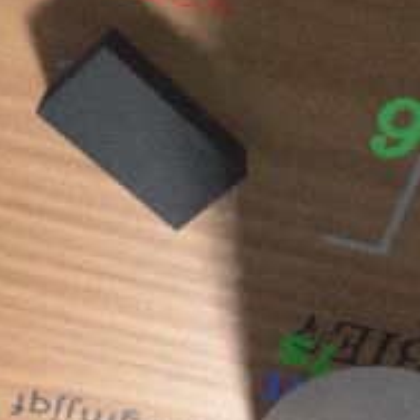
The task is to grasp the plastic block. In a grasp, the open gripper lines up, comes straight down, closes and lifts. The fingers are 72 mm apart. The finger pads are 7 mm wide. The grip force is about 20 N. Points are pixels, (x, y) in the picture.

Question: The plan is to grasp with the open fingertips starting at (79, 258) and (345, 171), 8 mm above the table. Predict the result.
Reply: A finger catches its edge, and pushes it aside.
